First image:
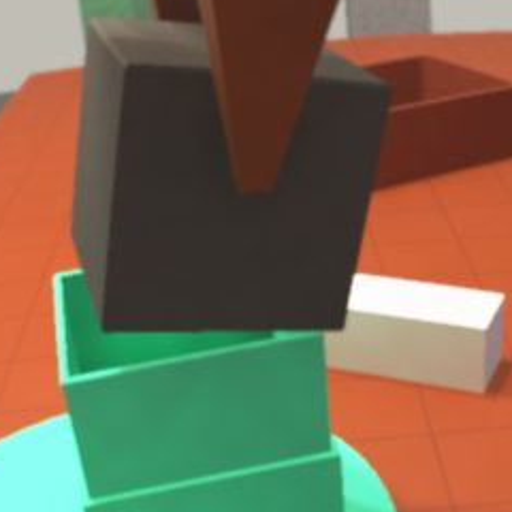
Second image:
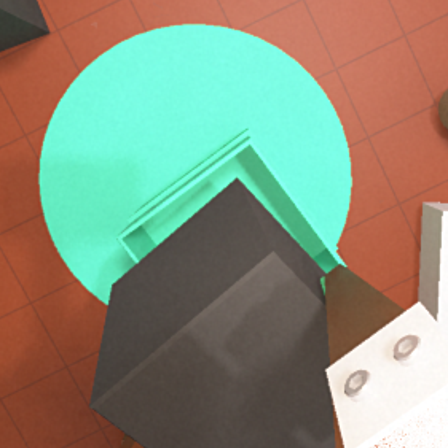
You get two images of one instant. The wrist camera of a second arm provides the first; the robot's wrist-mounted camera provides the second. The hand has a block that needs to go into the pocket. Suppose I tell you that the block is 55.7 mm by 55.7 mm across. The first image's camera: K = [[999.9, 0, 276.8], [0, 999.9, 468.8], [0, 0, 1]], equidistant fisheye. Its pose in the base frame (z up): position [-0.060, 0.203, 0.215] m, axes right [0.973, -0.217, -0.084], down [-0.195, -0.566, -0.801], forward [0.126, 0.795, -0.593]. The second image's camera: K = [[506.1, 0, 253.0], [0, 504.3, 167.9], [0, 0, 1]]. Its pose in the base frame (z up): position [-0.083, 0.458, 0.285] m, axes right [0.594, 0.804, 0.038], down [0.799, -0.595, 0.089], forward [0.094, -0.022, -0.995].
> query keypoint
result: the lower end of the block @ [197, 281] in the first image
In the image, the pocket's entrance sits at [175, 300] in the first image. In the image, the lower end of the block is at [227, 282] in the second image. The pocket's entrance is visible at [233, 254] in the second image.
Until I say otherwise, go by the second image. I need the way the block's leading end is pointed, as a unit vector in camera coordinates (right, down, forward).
[-0.17, -0.28, 0.94]

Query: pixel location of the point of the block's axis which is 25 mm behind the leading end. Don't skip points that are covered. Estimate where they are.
[238, 323]

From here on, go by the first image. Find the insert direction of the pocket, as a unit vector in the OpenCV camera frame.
[0.08, 0.80, 0.59]

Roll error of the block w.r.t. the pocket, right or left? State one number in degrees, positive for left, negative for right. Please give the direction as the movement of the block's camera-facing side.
-5

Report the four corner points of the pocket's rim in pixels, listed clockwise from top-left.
[59, 276], [264, 238], [315, 331], [67, 378]

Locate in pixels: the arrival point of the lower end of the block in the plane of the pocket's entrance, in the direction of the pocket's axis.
[201, 307]

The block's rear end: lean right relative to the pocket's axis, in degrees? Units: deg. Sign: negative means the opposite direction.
14

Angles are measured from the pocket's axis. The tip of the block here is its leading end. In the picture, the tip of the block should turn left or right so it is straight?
right

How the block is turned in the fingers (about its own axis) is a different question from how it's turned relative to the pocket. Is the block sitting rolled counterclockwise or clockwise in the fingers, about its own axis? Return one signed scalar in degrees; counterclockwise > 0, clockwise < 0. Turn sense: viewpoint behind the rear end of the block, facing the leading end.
-1

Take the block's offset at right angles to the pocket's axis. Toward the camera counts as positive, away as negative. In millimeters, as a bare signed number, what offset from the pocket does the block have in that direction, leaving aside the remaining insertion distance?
6.1

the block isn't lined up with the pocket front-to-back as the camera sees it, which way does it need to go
back, away from the camera

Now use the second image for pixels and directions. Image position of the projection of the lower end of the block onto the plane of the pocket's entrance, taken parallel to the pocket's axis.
[228, 276]

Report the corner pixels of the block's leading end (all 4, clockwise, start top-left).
[116, 283], [236, 179], [330, 281], [220, 374]

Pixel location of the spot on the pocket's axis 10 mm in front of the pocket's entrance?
[233, 261]

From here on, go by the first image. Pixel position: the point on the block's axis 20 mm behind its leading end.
[207, 204]

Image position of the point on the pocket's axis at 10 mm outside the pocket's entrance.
[170, 264]

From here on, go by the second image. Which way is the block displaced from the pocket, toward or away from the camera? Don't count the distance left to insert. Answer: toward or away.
away

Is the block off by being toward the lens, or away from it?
Away from the lens, 8.3 mm.
